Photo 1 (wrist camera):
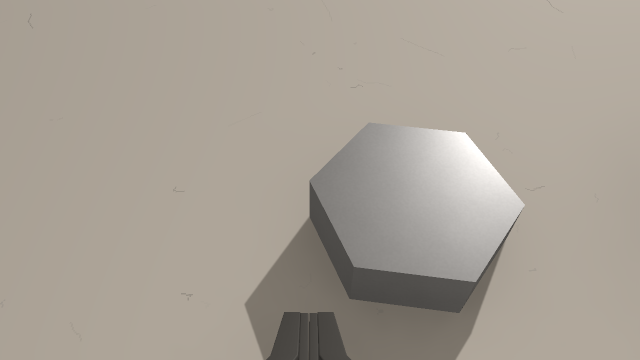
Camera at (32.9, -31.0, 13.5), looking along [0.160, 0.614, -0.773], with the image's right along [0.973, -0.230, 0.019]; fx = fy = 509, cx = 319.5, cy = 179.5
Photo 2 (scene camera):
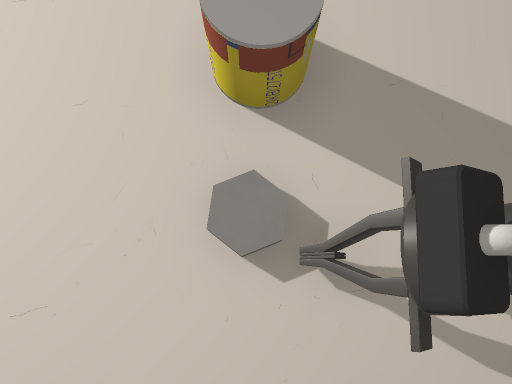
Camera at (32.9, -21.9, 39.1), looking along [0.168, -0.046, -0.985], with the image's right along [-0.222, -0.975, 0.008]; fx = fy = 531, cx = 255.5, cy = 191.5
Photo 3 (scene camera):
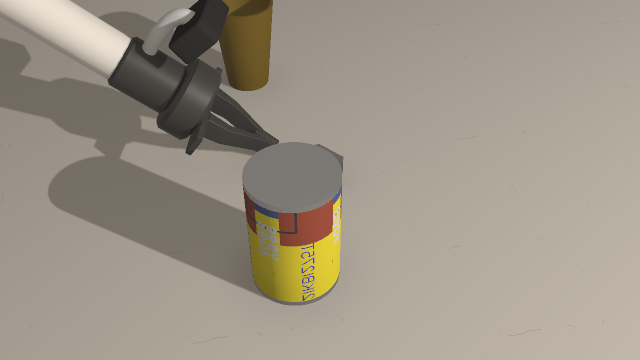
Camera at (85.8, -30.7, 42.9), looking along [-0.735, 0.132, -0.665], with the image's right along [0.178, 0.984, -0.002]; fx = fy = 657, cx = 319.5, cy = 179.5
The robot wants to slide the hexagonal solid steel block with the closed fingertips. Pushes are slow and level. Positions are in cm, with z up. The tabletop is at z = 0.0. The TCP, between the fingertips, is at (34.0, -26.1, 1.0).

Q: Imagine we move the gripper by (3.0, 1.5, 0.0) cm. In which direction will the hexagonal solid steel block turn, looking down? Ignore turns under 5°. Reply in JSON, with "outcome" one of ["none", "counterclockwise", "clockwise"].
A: {"outcome": "counterclockwise"}
